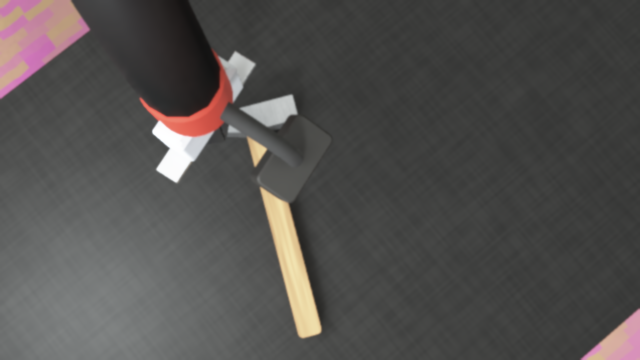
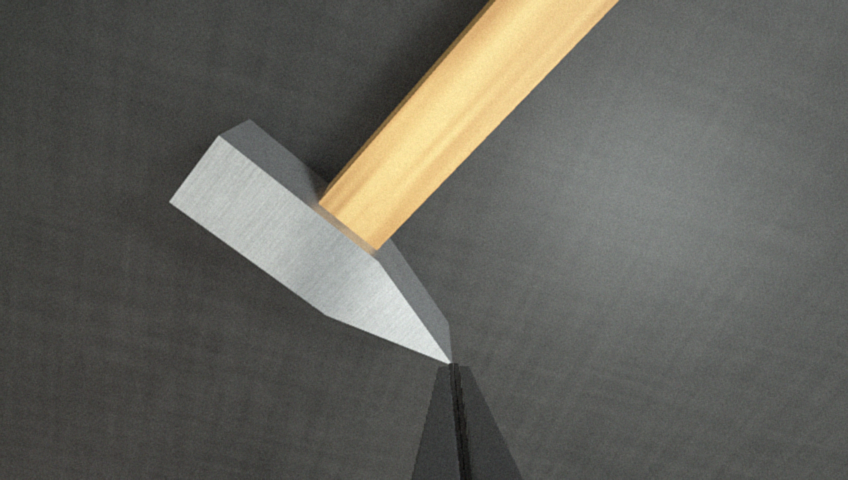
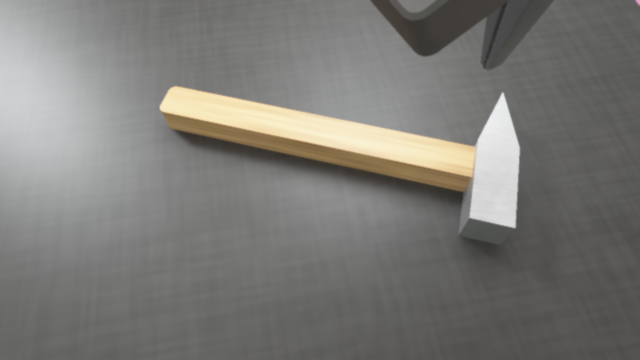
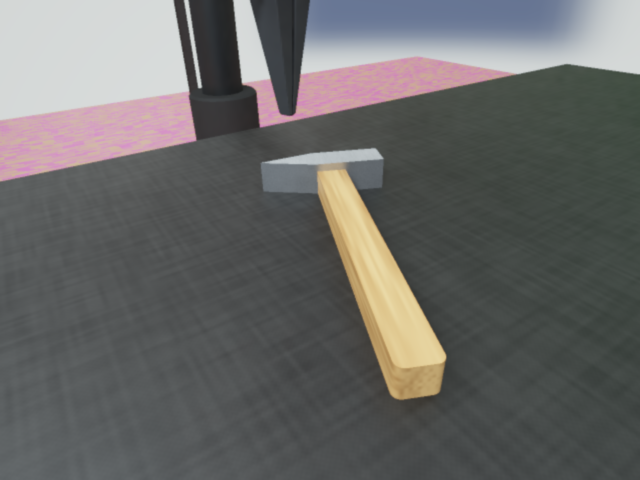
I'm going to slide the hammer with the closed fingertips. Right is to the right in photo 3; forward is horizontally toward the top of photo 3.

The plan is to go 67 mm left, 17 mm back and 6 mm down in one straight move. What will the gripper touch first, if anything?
Nothing
